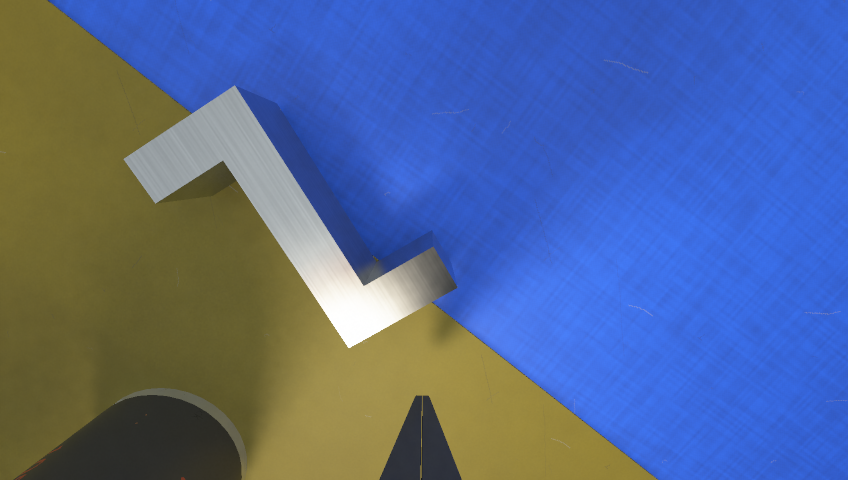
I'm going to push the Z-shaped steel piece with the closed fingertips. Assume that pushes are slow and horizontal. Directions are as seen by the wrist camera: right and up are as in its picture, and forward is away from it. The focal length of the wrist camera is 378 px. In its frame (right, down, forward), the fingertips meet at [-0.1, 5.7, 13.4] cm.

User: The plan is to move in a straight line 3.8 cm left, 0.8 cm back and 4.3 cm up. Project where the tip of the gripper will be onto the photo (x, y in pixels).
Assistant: [308, 280]

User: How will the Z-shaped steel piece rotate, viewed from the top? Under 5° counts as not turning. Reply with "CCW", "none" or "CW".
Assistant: CW
